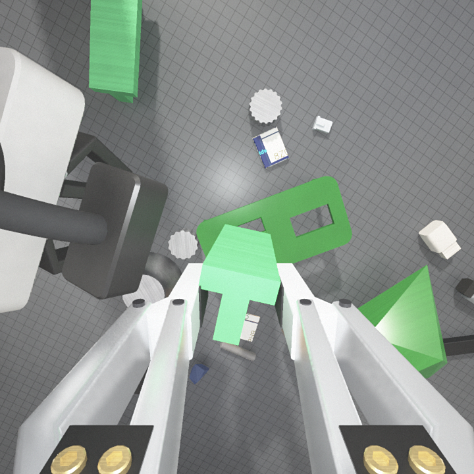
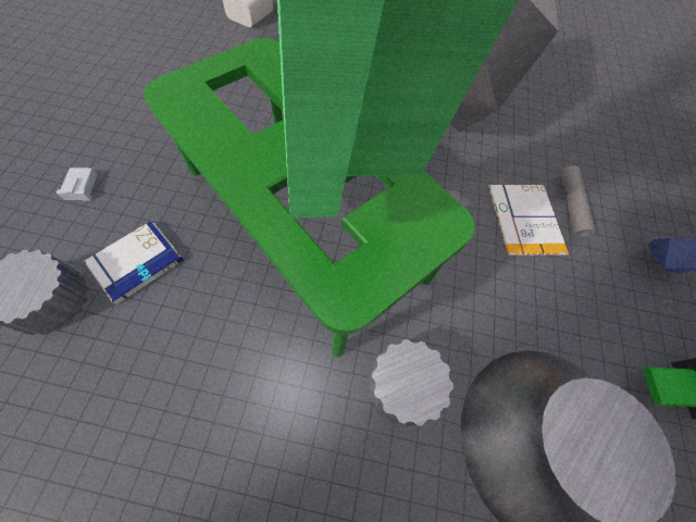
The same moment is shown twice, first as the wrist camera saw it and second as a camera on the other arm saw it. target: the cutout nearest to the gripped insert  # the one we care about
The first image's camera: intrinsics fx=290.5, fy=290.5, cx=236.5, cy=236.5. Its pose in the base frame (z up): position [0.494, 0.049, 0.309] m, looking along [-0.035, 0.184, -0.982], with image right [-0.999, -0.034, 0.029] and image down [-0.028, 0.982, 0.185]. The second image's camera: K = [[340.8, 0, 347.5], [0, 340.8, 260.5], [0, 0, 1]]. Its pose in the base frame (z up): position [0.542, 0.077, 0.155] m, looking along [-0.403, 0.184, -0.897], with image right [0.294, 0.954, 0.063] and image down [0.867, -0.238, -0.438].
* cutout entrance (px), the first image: (248, 244)
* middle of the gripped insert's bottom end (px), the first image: (242, 250)
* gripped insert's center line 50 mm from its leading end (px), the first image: (239, 272)
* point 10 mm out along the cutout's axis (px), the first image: (248, 247)
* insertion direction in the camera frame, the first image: [-0.03, -0.18, 0.98]
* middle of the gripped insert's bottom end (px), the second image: (353, 156)
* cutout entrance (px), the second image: (343, 195)
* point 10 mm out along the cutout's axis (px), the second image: (345, 176)
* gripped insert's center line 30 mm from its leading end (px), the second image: (377, 53)
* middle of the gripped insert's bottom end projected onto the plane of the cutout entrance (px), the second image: (347, 209)
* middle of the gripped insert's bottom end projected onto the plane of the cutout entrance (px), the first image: (241, 244)

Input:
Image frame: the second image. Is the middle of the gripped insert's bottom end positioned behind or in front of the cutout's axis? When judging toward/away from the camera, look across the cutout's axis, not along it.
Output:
in front

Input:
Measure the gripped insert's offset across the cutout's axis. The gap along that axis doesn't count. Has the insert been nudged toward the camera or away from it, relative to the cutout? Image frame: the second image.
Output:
Toward it

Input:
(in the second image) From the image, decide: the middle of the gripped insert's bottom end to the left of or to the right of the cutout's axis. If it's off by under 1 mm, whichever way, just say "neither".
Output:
right

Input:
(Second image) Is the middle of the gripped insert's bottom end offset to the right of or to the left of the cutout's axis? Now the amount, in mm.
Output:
right, 2 mm

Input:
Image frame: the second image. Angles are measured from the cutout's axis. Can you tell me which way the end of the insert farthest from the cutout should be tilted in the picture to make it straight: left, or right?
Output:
Left

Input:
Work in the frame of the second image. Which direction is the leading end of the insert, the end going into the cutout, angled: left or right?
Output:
left

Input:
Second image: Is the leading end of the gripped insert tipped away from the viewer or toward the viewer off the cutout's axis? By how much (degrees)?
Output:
away, 4°

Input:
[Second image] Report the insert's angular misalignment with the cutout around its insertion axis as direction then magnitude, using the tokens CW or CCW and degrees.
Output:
CW 32
